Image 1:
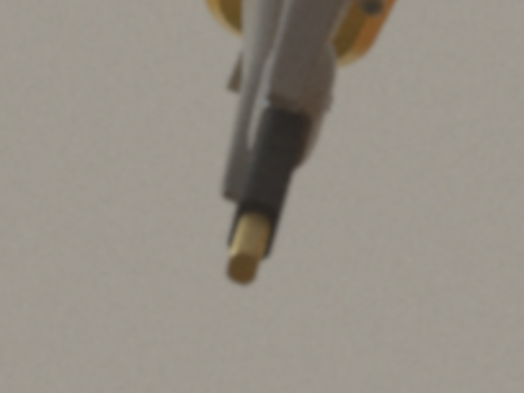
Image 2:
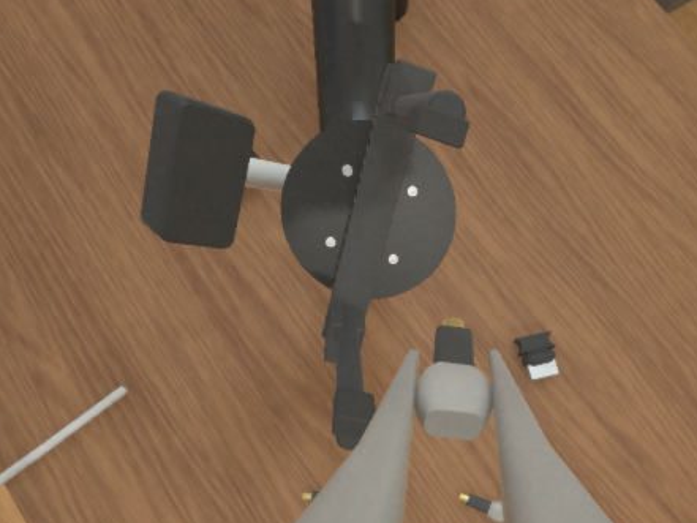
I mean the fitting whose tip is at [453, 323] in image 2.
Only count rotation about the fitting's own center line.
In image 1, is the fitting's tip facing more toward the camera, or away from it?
toward
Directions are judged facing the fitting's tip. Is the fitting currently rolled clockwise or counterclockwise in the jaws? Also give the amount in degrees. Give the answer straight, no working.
8 deg counterclockwise
